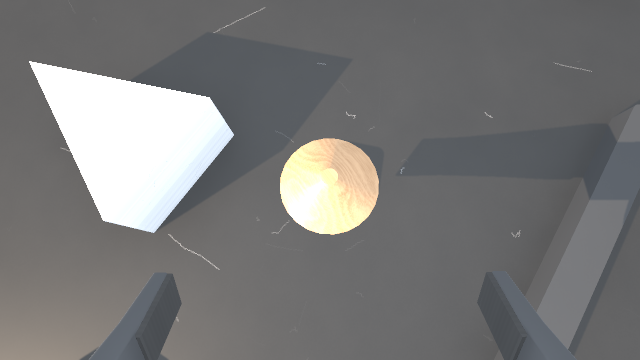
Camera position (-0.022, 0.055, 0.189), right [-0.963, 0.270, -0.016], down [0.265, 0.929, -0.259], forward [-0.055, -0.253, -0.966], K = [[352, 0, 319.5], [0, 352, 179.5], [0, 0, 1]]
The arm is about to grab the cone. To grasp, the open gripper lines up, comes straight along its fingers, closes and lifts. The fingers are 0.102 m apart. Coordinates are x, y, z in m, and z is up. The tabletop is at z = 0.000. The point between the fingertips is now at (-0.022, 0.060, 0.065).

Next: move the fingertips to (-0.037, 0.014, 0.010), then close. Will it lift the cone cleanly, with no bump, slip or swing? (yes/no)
no

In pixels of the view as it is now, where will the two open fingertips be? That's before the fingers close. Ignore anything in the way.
(233, 189) and (428, 188)

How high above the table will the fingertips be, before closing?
0.010 m

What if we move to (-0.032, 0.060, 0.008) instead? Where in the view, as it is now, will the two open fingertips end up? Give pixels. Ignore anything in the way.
(244, 278) and (450, 277)

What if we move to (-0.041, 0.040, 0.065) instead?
(220, 217) and (509, 215)

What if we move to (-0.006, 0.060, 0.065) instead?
(129, 302) and (434, 300)

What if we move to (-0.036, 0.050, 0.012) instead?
(246, 257) and (454, 255)

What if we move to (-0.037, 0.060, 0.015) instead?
(251, 275) and (465, 274)

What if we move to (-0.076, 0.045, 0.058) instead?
(319, 209) and (592, 207)

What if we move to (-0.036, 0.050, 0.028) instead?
(238, 255) and (467, 253)
